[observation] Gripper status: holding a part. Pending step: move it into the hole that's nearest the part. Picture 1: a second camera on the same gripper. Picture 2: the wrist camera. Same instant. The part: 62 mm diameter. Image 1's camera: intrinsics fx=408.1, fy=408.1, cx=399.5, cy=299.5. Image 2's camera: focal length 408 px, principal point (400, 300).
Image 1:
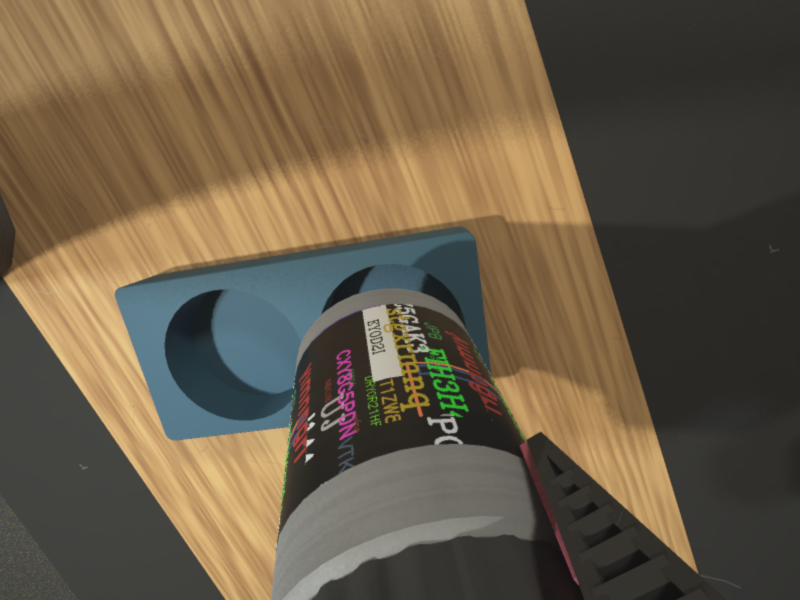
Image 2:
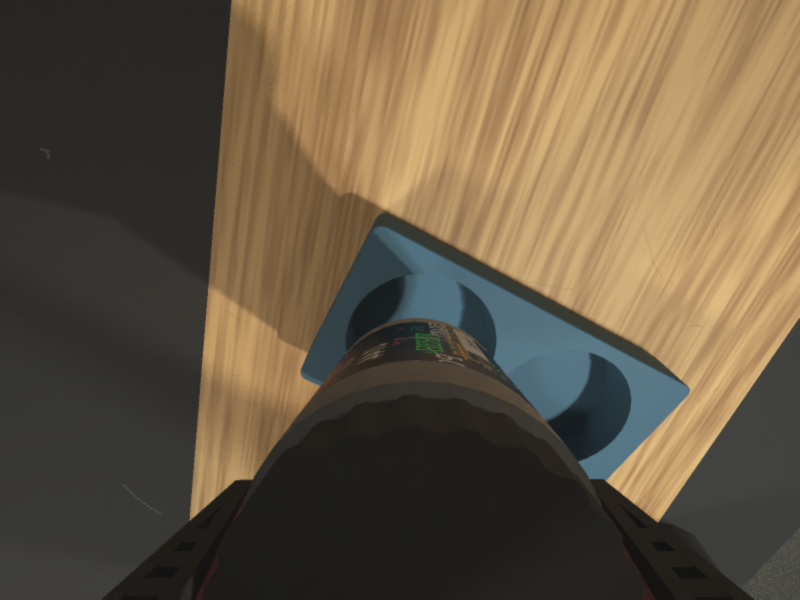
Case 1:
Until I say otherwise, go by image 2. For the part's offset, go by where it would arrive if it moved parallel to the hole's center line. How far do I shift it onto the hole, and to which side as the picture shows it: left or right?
3 mm to the right
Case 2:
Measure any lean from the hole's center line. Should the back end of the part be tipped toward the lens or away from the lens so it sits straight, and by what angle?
Away from the lens, 17°
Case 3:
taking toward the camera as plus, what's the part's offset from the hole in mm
-3 mm
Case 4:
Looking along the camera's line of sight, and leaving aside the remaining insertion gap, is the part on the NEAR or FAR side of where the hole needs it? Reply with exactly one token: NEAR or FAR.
FAR
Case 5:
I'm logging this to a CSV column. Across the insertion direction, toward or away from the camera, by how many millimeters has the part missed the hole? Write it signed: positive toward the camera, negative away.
-3
